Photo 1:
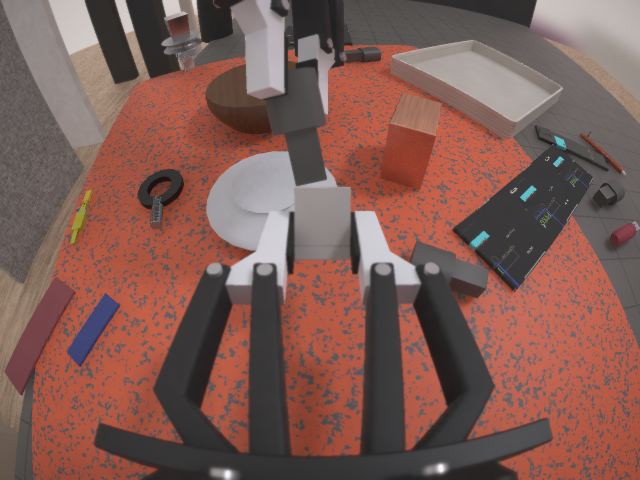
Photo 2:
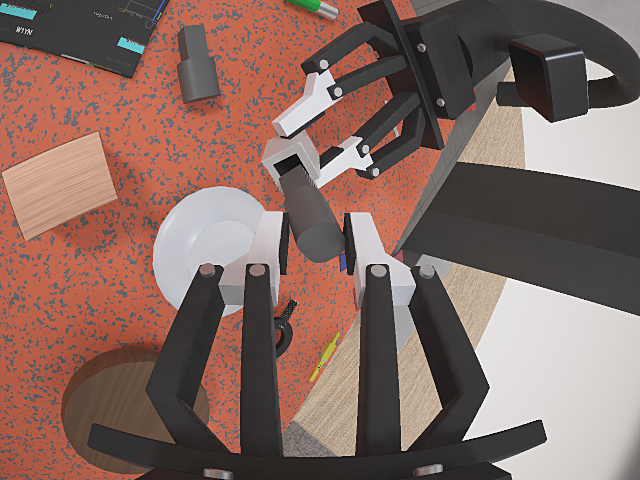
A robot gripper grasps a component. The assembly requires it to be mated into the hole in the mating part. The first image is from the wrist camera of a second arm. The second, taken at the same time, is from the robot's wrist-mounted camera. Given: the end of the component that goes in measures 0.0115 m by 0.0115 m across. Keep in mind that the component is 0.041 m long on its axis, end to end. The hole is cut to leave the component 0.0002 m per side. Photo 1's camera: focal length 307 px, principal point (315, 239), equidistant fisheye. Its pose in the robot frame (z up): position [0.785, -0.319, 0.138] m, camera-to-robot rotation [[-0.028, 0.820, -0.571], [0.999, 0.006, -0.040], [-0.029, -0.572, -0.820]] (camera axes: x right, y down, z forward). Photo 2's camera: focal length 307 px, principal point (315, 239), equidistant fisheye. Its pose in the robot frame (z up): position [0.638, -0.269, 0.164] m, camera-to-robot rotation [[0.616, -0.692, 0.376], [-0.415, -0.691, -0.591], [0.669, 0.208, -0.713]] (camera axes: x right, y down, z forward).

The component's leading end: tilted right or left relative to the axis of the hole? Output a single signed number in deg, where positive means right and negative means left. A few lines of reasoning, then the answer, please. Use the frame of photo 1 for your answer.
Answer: Leading end at (310, 181)
30 mm back along its center line: (293, 102)
If it were straight, that would be at (310, 103)
The difference has a component of 16.4 px left
At about 2.69 px/mm, that's 16.4 / 2.69 = 6.1 mm
Its rear end leans asin(6.1 / 30) = 12° that way, so its leading end points right
=> 12
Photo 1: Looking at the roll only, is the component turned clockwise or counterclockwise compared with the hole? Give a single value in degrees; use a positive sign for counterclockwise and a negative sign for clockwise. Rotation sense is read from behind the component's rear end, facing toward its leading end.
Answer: 3
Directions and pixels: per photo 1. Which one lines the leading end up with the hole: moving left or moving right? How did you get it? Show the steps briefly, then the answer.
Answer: Leading end at (310, 181), hole at (321, 187)
Gap along the axis ≈ 2.3 mm
Pushed straight in, it lands at (310, 187)
Its miss has a component of 11.1 px left
Scale that way ≈ 2.67 px/mm
Offset = 11.1 / 2.67 = 4.2 mm
=> right
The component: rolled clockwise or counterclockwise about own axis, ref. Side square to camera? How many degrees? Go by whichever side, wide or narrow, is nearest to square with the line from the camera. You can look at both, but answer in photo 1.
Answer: counterclockwise, 1°
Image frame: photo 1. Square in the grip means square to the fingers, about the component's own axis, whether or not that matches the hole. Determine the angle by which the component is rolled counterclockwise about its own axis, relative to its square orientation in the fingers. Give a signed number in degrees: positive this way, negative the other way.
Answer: 30
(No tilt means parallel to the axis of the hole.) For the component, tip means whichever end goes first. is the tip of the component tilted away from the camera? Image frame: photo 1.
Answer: yes
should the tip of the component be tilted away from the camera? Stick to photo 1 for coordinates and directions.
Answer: no
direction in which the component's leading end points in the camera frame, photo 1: [0.20, 0.92, 0.33]
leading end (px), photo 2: (295, 179)
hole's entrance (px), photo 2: (291, 169)
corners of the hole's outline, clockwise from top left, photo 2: (272, 164), (296, 153), (309, 174), (286, 185)
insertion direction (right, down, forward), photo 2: [-0.02, -0.64, 0.77]
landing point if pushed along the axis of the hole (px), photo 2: (295, 176)
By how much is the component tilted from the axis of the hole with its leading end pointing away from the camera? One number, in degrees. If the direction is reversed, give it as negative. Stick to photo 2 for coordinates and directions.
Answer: -4
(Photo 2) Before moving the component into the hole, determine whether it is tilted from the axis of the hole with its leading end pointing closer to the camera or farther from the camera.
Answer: closer
